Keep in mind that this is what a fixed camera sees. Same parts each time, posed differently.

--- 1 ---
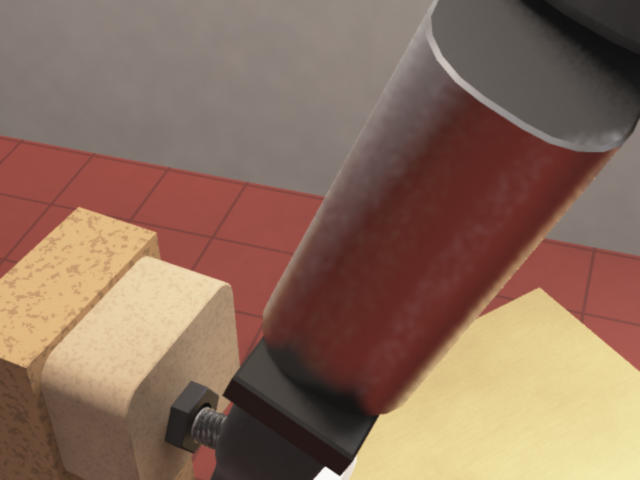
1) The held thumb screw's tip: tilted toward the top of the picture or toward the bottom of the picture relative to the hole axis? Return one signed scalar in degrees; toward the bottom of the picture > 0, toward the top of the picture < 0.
0

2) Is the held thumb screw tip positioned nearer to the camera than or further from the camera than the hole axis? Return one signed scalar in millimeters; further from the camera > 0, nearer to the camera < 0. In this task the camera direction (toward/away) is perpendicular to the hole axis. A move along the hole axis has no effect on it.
-3.6
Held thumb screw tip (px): (200, 424)
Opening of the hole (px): (201, 421)
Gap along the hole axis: 1.6 mm

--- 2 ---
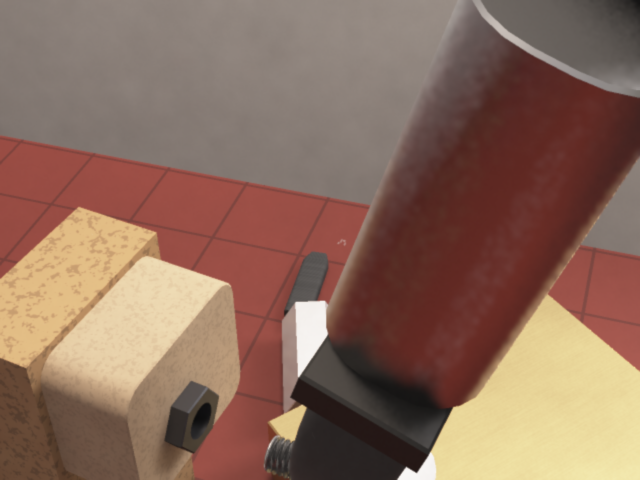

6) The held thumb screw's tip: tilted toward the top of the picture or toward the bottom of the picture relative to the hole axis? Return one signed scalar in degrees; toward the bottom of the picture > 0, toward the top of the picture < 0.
3

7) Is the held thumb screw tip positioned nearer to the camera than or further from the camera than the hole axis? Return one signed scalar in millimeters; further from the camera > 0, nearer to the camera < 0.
-2.4
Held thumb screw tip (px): (271, 452)
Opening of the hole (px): (201, 421)
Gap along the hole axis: 22.7 mm

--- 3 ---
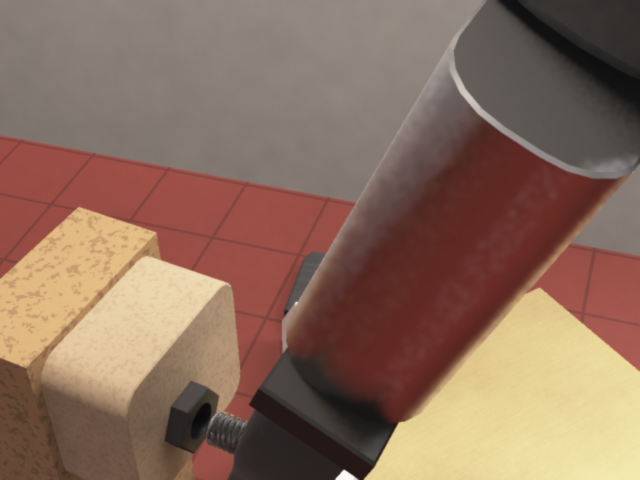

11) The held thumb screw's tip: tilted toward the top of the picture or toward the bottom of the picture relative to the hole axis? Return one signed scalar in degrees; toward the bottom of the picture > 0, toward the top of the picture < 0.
-1

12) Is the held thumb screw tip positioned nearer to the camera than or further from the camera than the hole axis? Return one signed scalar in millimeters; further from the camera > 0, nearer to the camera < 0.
4.3
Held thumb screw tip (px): (214, 427)
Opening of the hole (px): (201, 421)
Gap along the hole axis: 2.5 mm

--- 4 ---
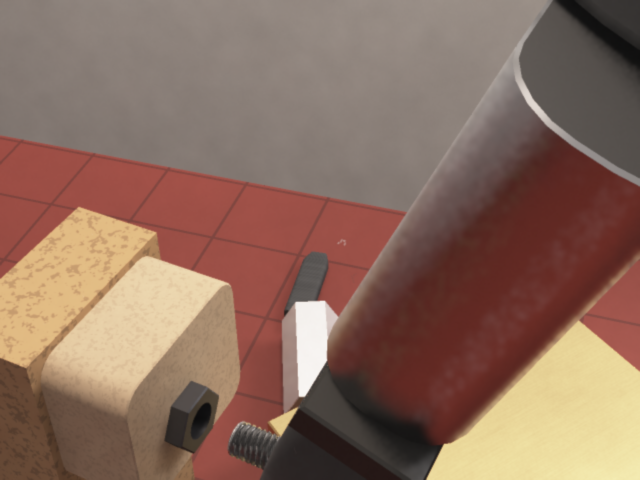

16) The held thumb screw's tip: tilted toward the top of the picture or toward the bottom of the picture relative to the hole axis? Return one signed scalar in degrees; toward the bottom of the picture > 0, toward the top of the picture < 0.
-1

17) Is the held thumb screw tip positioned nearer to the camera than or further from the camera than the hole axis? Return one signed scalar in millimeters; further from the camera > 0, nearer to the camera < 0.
1.2
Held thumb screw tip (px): (236, 438)
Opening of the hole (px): (201, 421)
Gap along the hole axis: 10.8 mm

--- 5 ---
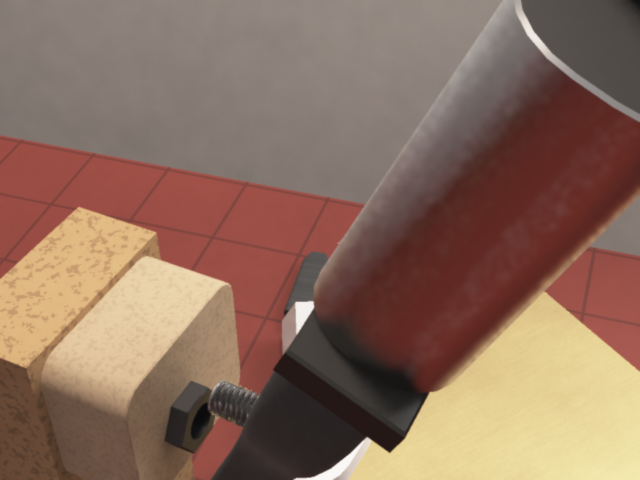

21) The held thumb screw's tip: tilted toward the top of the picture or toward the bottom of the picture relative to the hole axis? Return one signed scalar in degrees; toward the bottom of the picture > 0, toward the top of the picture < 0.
-2

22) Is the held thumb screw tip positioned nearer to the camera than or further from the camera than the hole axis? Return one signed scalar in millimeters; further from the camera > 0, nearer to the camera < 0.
-4.1
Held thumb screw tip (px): (217, 396)
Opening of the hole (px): (201, 421)
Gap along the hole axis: 3.5 mm
